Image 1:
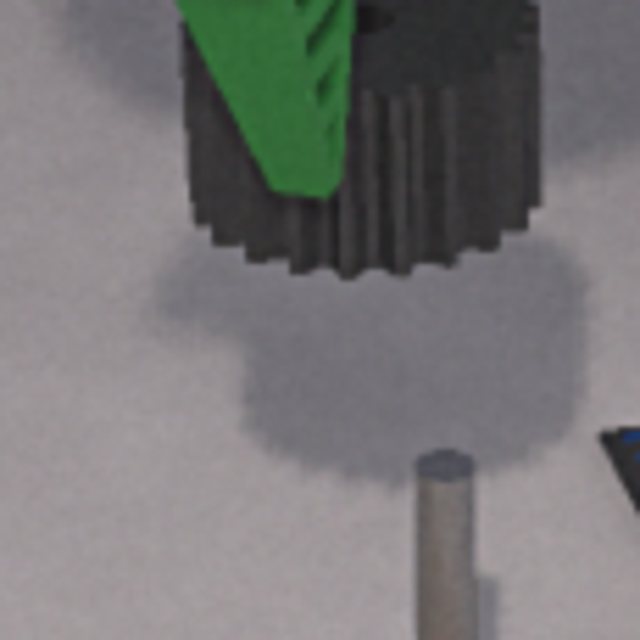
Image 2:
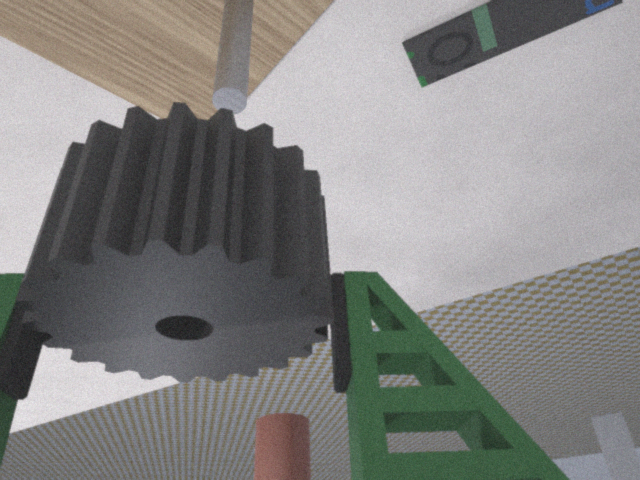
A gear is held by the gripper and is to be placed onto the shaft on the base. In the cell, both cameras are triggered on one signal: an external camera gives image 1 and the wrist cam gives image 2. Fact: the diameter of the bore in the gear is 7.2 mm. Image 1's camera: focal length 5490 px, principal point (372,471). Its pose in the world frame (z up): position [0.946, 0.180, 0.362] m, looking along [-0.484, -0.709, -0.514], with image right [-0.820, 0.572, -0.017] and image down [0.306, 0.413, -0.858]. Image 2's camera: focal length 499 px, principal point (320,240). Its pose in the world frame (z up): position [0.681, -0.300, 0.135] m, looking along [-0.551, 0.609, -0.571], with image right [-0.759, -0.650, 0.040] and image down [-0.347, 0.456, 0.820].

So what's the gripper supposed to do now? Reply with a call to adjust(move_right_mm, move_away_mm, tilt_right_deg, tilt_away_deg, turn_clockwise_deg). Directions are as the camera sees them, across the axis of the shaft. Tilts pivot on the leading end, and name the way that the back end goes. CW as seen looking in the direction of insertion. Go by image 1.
adjust(7.9, -0.7, 1, -1, 0)
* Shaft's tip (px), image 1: (444,465)
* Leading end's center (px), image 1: (366,196)
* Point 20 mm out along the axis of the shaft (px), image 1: (442,304)
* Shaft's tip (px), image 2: (229,101)
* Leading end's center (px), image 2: (198,204)
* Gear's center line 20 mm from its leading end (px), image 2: (185,325)
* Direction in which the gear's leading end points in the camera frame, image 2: [-0.05, -0.81, 0.59]
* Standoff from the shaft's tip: 33 mm
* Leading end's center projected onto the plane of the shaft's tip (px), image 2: (216,68)
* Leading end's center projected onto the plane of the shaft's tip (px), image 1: (372,463)
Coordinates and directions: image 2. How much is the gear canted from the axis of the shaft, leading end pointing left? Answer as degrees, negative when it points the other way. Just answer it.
1
